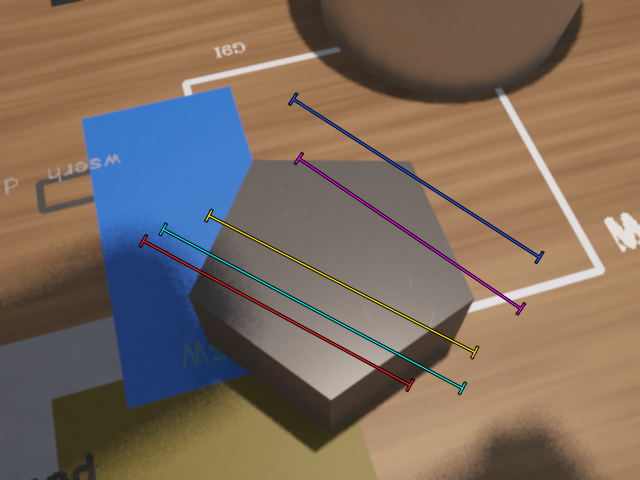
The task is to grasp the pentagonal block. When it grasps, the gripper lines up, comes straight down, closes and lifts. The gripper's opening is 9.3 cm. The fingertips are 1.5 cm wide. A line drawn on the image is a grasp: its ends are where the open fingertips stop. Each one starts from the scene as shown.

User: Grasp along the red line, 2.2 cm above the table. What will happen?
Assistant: It's held firmly, and lifts cleanly.

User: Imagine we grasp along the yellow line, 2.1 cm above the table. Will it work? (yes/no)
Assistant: yes
